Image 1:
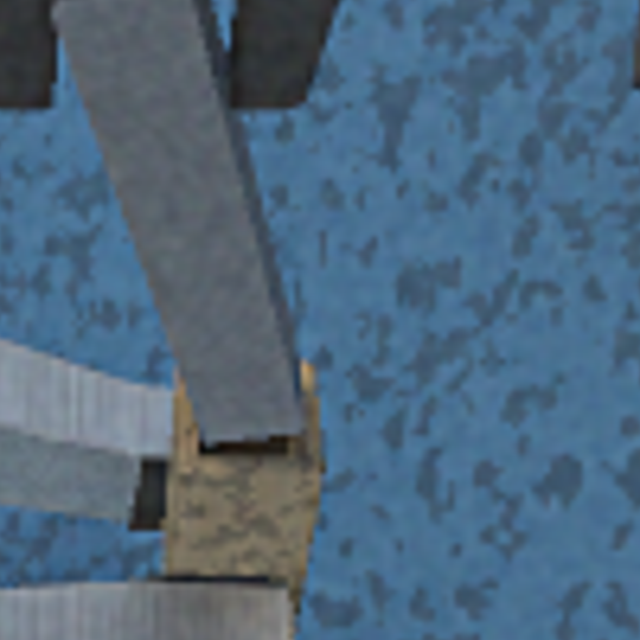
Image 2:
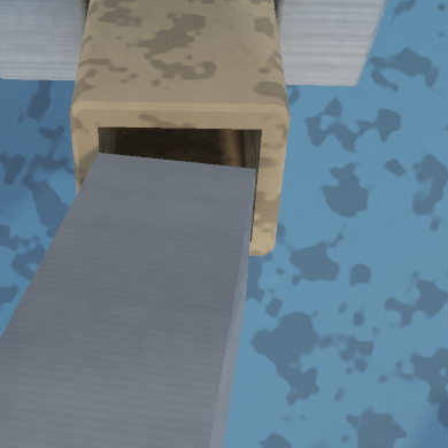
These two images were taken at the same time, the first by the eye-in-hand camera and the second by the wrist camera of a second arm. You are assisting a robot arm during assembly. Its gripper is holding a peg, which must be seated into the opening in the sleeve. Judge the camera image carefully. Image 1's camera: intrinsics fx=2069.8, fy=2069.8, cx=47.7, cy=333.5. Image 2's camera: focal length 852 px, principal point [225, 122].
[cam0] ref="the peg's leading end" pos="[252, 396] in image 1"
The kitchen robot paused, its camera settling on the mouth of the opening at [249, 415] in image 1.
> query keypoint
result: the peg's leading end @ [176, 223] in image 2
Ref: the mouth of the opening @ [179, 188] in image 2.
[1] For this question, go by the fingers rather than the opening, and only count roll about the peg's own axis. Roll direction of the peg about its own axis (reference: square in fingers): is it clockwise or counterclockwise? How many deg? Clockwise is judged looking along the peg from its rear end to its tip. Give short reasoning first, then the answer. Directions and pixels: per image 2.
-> Across its tip, its midline runs from [109, 216] to [242, 230]
Square in the fingers, that would run from [109, 215] to [242, 231]
So it's rolled about 1° counterclockwise
Final answer: Counterclockwise, 1 degree
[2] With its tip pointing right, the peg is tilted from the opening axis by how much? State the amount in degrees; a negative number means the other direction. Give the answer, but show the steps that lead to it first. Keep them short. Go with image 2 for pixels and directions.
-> Tip at [176, 223]
10 mm back along its center line: [149, 311]
If it were straight, that would be at [173, 339]
The difference has a component of 24.9 px left
At about 16.28 px/mm, that's 24.9 / 16.28 = 1.5 mm
Its rear end leans asin(1.5 / 10) = 9° that way, so its tip points right
Final answer: 9
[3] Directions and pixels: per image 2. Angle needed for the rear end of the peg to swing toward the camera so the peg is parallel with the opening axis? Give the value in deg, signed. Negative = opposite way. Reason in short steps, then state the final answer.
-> Tip at [176, 223]
10 mm back along its center line: [149, 311]
If it were straight, that would be at [173, 339]
The difference has a component of 22.7 px toward the camera
At about 10.22 px/mm, that's 22.7 / 10.22 = 2.2 mm
Its rear end leans asin(2.2 / 10) = 13° that way, so its tip points away from the camera
Final answer: -13
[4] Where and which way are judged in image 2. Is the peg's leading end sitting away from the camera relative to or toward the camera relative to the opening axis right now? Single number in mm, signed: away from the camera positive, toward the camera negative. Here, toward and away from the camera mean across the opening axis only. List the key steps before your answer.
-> Image 2: tip at [176, 223], opening at [179, 188]
Image 1: tip at [252, 396], opening at [249, 415]
Let g be the gap along the axis, d the offset away from image 2's camera, and s the offset to the right in image 2
s ≈ -0.2 mm
In image 2 it looks 2.5 mm out along the axis: 0.69 g + 0.73 d = 2.5
In image 1 it looks 0.0 mm across the axis (right is positive): 0.99 d - 0.16 s = 0.0
Solving: g = 3.7 mm, d = 0.0 mm
Final answer: 0.0
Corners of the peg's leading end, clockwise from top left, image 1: [205, 362], [293, 351], [300, 430], [210, 441]
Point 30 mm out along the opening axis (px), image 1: [273, 231]
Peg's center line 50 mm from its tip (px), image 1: [172, 130]
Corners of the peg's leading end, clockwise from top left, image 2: [109, 157], [247, 171], [238, 285], [110, 271]
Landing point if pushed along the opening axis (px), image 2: [176, 188]
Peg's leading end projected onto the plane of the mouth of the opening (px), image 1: [249, 416]
